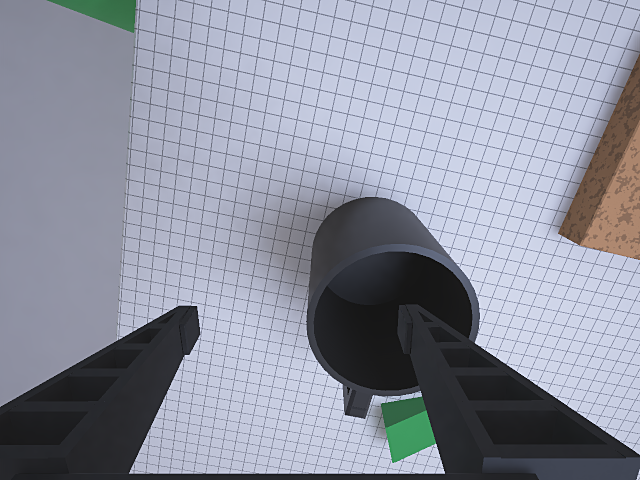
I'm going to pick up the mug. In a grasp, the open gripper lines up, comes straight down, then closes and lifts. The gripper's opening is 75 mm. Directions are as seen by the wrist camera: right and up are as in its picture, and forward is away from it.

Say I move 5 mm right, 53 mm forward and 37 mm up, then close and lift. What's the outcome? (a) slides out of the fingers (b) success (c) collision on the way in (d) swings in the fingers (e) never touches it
c
